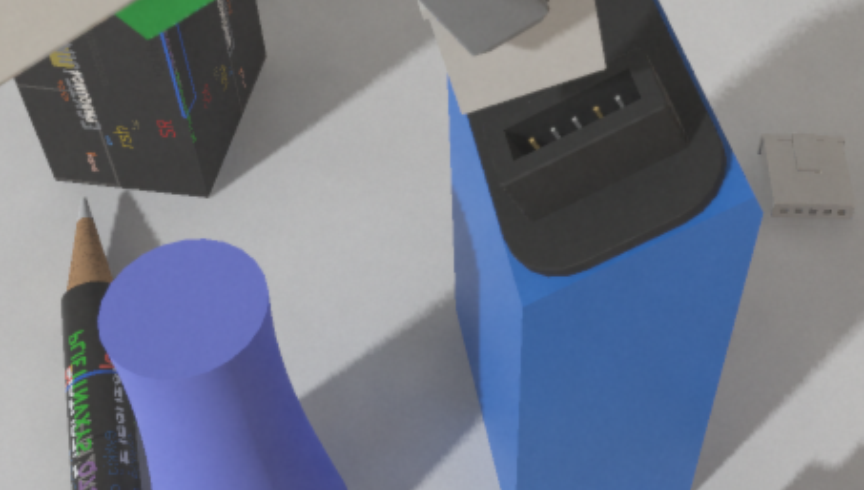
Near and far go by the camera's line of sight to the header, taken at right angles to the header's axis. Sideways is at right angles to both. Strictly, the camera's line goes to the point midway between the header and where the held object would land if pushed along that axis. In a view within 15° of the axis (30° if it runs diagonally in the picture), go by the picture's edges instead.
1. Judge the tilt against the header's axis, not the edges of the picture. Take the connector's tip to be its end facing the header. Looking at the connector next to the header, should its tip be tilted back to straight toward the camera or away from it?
Its tip should be tilted back toward the camera.

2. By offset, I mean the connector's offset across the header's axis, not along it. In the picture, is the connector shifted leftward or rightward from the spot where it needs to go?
It's shifted leftward.

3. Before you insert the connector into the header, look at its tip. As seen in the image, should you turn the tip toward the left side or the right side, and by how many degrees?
The right side, 12 degrees

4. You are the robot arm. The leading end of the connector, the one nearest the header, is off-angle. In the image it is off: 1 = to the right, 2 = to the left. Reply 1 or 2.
2

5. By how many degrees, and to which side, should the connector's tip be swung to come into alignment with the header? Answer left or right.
12 degrees, right

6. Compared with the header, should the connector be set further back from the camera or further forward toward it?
Further back

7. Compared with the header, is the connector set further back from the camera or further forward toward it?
Further forward

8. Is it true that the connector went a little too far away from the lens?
No
